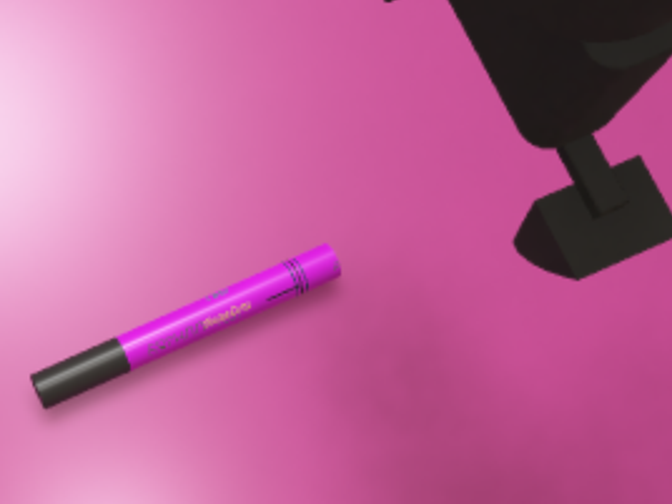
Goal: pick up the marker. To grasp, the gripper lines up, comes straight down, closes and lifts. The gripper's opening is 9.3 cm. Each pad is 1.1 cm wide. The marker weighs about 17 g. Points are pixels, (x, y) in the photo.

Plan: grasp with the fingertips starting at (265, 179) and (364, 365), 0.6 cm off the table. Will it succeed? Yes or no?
Yes
